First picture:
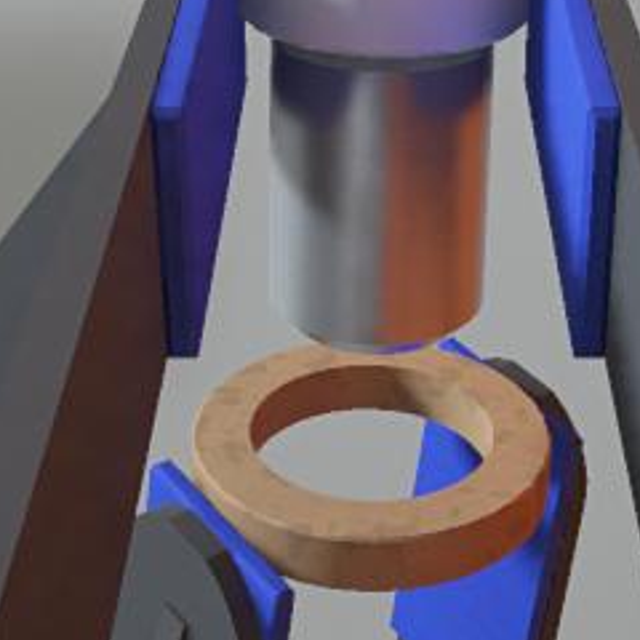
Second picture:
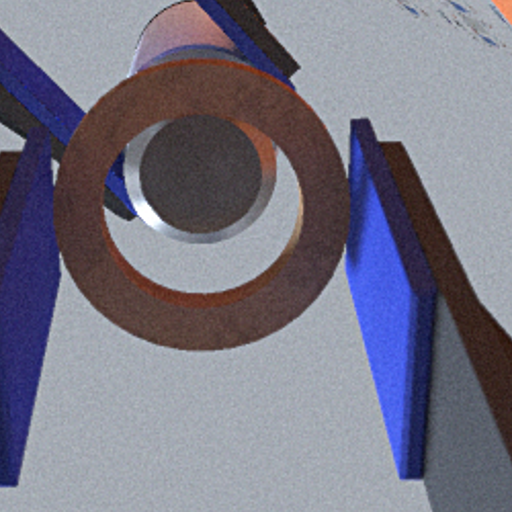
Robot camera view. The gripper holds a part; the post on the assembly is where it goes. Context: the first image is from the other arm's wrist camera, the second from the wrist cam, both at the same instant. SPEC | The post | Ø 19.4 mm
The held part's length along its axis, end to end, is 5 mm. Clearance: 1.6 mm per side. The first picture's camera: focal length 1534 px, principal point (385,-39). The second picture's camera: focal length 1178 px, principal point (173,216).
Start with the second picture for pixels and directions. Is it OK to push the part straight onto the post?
Yes. It's lined up and straight, so slide it straight on.
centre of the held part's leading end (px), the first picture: (371,427)
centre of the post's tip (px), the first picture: (375,311)
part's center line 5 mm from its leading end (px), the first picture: (370,475)
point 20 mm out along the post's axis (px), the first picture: (370,504)
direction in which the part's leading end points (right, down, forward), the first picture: [0.03, -0.96, -0.26]
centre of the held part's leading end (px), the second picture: (201,201)
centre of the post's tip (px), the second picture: (200,174)
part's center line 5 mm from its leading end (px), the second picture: (201,212)
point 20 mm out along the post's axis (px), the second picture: (201,219)
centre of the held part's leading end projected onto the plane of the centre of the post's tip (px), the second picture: (200,175)
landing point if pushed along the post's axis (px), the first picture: (374,311)
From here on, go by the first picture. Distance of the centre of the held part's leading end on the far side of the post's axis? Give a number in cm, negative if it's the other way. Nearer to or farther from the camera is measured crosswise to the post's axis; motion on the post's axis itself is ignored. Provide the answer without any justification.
0.0
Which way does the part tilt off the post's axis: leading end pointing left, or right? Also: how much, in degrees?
0 degrees
